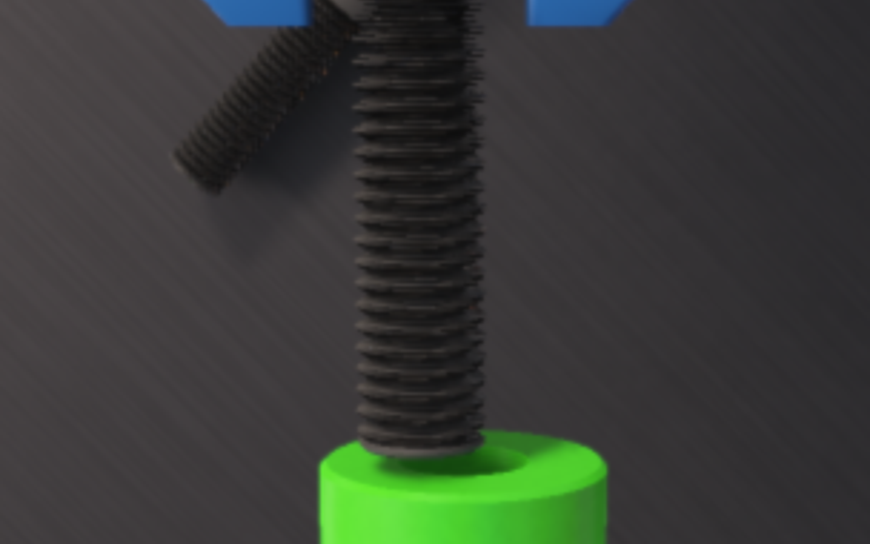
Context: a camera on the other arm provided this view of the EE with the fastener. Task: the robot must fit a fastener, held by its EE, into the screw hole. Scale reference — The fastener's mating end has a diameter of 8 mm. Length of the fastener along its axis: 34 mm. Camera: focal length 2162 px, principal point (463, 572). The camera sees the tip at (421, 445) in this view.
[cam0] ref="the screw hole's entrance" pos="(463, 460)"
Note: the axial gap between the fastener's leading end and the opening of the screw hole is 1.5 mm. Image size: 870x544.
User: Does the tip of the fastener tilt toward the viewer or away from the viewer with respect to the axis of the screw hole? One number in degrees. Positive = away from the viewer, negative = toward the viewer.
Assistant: 0
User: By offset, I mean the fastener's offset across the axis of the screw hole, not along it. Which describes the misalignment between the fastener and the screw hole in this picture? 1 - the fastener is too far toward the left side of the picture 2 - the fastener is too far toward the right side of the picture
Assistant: 1
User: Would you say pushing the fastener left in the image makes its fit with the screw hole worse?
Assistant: Yes
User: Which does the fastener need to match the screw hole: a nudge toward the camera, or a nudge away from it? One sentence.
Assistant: It needs a nudge away from the camera.
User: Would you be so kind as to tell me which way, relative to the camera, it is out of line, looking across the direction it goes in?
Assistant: Toward the camera
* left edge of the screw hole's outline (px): (397, 460)
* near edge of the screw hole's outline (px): (464, 476)
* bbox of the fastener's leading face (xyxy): [359, 432, 484, 460]
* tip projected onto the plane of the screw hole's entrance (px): (422, 470)
